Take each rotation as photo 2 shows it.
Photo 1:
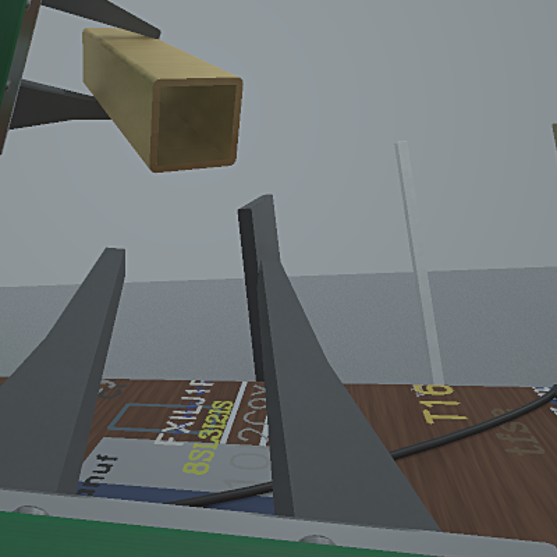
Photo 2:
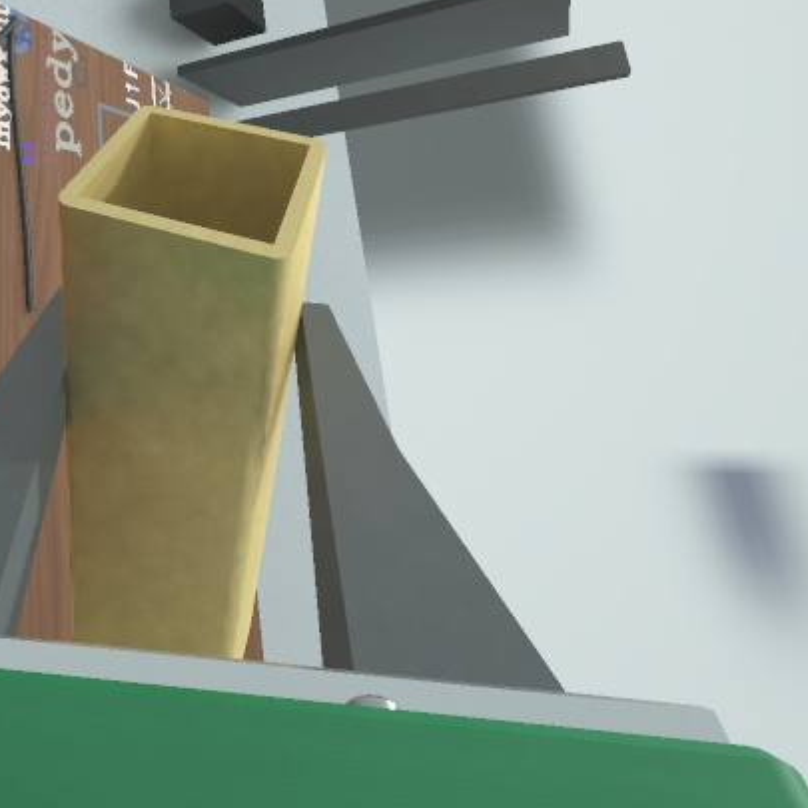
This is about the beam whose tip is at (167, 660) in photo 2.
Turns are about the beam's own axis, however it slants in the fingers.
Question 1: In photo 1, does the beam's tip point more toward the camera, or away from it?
Toward
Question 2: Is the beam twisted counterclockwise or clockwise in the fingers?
Clockwise
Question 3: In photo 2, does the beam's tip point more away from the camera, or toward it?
Away
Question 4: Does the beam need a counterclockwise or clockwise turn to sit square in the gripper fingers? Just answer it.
Counterclockwise
